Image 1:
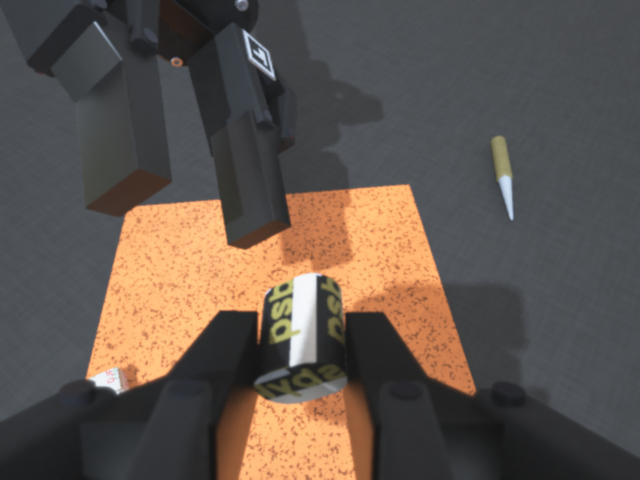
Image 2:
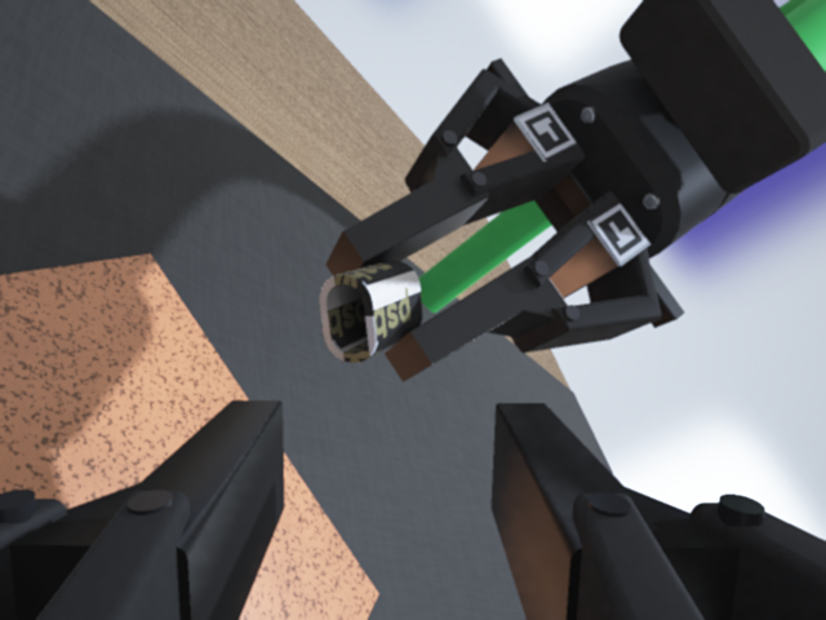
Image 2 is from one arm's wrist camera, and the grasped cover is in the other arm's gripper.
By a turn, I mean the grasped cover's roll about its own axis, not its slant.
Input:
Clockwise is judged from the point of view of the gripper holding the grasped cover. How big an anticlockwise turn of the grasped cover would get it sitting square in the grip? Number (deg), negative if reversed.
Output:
-32
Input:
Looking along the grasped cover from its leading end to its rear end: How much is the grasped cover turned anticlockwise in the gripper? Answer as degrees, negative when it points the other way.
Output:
-32
